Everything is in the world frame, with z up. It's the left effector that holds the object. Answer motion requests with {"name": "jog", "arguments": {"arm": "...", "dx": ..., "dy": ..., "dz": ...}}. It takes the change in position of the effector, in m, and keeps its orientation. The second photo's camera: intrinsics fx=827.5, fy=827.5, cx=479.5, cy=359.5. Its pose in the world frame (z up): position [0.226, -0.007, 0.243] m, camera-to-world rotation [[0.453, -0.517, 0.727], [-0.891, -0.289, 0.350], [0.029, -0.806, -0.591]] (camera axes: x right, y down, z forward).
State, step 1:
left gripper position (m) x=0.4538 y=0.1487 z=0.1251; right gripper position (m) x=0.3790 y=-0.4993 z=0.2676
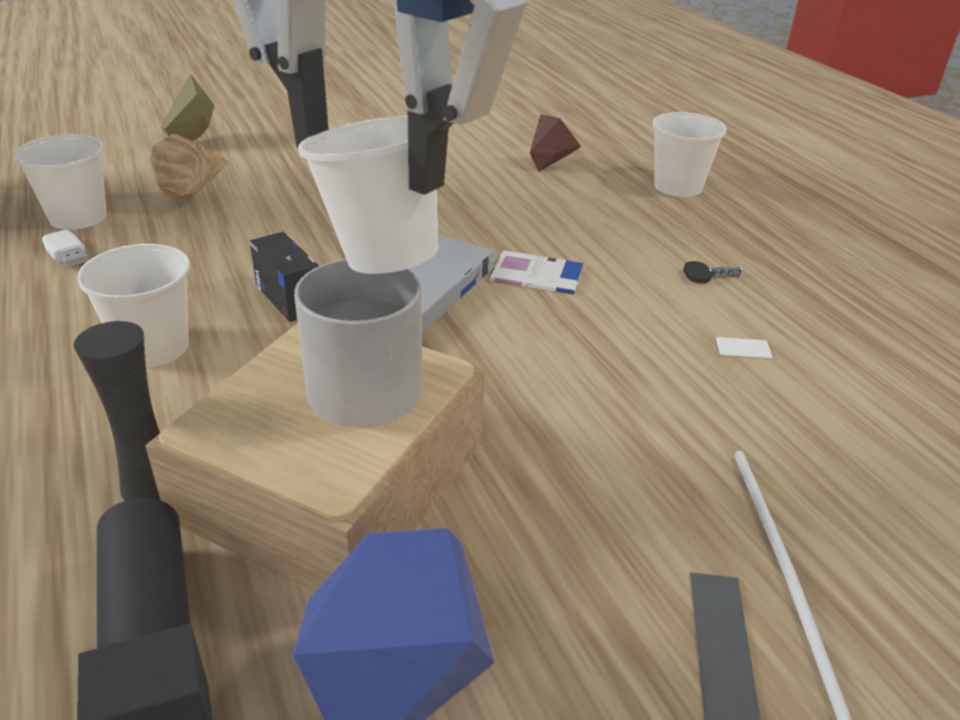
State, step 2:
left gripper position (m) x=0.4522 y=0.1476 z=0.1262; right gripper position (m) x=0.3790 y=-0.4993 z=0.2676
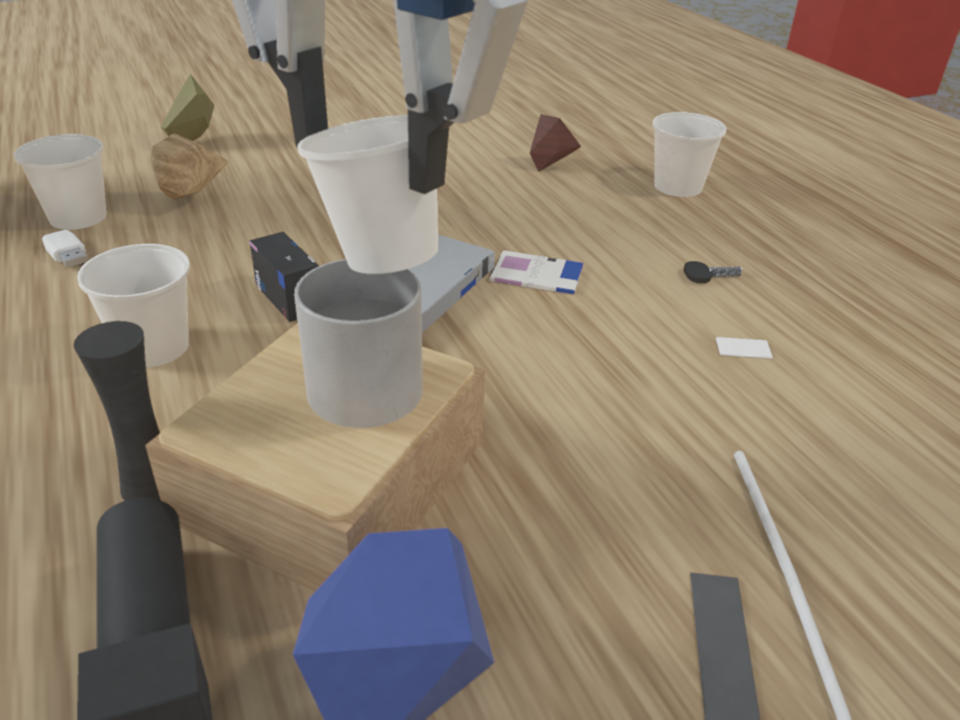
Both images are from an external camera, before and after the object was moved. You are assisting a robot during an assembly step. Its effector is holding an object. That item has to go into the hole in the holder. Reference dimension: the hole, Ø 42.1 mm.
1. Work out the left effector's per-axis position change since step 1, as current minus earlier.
x=-0.0016 y=-0.0011 z=0.0011
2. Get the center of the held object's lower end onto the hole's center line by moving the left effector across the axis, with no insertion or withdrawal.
{"name": "jog", "arguments": {"arm": "left", "dx": -0.0191, "dy": 0.0029, "dz": 0.0000}}
